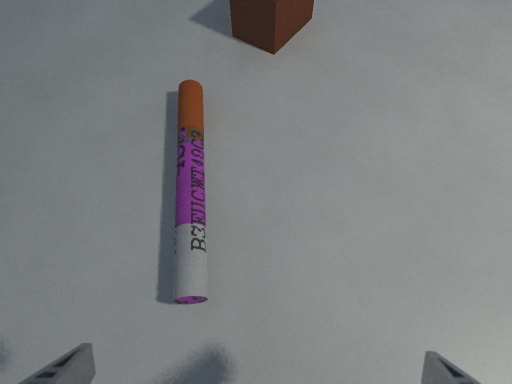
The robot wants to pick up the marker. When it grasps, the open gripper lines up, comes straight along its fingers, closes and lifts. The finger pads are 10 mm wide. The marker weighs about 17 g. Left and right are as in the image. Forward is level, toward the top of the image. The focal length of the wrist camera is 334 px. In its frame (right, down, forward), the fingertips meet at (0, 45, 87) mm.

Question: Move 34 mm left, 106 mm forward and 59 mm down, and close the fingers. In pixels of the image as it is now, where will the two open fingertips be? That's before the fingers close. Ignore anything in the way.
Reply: (124, 162) and (272, 164)

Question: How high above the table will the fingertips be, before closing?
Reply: 10 mm

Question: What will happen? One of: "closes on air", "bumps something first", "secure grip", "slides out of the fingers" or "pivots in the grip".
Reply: secure grip
